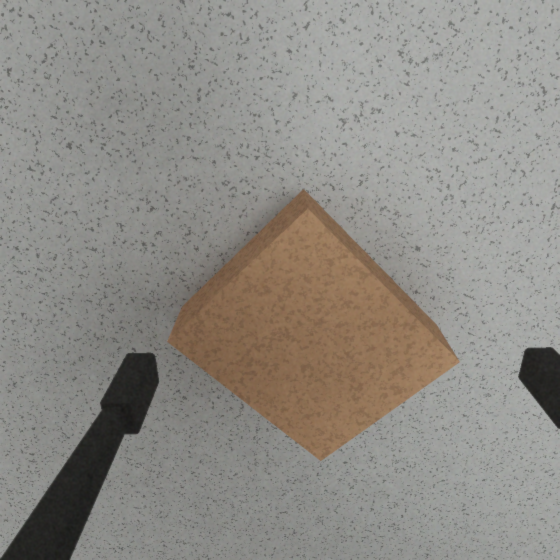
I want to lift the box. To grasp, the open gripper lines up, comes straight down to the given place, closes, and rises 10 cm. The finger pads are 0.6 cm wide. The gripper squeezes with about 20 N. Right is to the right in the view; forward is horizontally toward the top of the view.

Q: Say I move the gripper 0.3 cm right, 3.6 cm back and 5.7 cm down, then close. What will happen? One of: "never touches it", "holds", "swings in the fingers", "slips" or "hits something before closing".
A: hits something before closing

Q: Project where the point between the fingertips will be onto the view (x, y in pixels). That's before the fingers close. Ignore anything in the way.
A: (324, 355)

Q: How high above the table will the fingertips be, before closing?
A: 1.1 cm

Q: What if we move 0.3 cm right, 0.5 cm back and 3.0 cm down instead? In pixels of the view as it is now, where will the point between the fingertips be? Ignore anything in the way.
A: (335, 320)

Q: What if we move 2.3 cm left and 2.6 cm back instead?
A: (238, 453)

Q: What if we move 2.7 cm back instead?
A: (332, 456)
